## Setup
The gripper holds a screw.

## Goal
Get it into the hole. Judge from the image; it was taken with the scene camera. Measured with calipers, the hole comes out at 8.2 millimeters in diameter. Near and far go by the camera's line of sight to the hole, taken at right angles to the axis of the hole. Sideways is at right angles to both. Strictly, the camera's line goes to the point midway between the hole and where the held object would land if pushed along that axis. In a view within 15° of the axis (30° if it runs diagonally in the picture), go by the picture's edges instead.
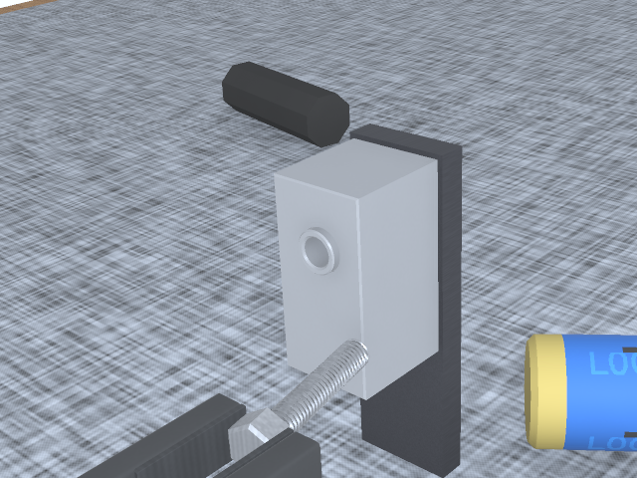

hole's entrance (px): (315, 253)
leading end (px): (356, 352)
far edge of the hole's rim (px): (306, 258)
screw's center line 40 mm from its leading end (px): (269, 435)
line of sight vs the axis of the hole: 50°
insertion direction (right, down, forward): [0.67, -0.34, 0.66]
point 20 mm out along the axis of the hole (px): (258, 282)
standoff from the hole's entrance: 2.1 mm
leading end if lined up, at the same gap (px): (309, 256)
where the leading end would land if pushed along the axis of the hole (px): (362, 348)
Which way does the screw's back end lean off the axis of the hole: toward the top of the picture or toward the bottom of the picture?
down
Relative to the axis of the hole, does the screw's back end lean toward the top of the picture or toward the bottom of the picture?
down
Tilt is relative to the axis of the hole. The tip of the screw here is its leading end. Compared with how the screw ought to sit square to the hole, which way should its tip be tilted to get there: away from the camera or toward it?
Toward it
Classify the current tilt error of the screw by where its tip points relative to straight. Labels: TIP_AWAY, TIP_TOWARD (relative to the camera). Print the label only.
TIP_AWAY
